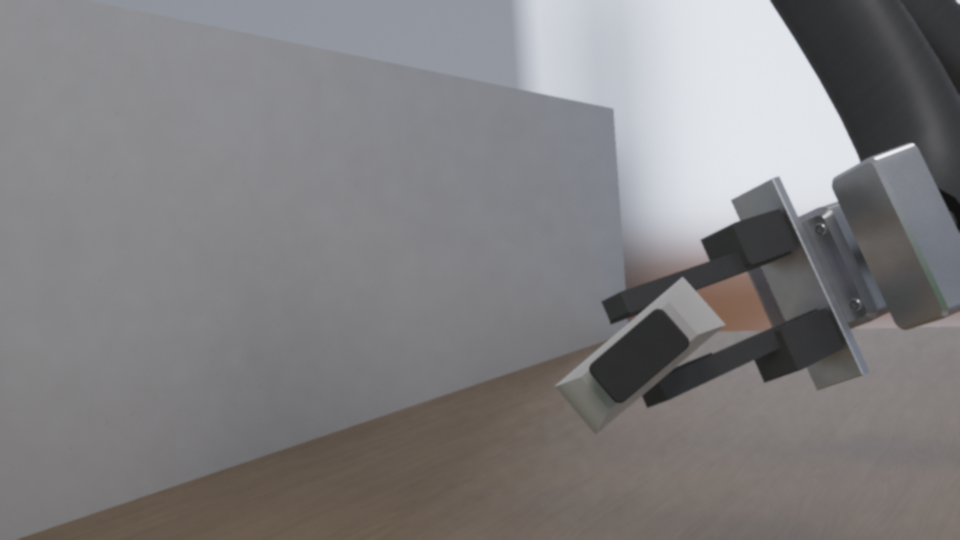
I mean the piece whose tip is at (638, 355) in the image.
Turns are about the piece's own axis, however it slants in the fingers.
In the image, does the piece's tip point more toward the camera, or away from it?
Toward
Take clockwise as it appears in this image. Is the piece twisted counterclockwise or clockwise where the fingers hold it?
Counterclockwise
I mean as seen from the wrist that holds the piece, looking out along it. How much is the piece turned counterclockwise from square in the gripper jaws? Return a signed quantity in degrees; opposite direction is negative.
-18
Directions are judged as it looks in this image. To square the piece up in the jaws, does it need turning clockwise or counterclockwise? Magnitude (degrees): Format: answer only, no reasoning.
18° clockwise
